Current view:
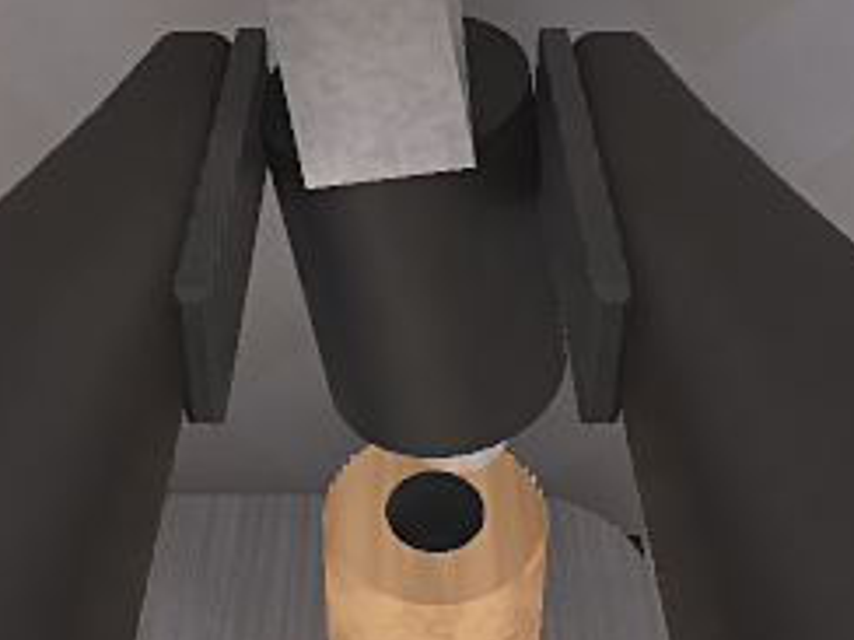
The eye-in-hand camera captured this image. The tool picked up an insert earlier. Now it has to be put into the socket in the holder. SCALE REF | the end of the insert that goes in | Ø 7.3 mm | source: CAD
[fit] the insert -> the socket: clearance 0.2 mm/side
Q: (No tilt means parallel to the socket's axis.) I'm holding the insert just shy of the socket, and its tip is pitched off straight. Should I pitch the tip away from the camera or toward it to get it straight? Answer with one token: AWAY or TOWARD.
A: TOWARD
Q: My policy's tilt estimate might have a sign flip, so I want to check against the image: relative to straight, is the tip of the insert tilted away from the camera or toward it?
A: The tip is tilted away from the camera.
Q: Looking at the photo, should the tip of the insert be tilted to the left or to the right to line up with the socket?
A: To the left.
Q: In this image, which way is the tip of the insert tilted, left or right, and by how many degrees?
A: Right, 9 degrees
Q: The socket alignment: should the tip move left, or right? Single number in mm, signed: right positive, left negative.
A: -1.8
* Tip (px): [461, 434]
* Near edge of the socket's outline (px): [433, 552]
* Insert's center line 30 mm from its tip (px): [394, 100]
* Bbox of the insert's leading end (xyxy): [412, 395, 510, 475]
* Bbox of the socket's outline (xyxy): [385, 471, 485, 552]
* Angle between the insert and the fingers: 88 degrees
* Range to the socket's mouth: 10.1 cm
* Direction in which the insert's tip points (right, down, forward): [0.16, 0.84, 0.51]
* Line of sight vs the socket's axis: 40 degrees
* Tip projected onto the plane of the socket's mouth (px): [458, 517]
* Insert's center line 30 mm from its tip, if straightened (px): [472, 85]
